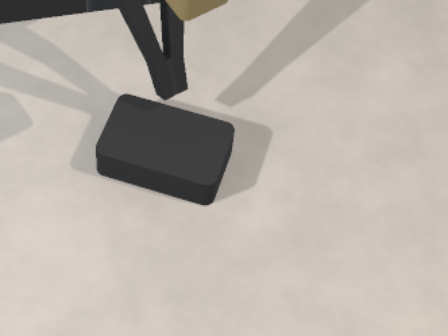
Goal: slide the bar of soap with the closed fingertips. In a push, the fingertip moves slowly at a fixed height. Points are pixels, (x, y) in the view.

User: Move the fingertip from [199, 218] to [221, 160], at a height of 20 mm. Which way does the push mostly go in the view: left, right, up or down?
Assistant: up

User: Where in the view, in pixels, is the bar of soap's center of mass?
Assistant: [165, 148]

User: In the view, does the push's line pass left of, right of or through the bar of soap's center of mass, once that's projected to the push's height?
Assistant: Right of it

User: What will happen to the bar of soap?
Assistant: It slides, and turns counterclockwise by about 30° (seen from above).
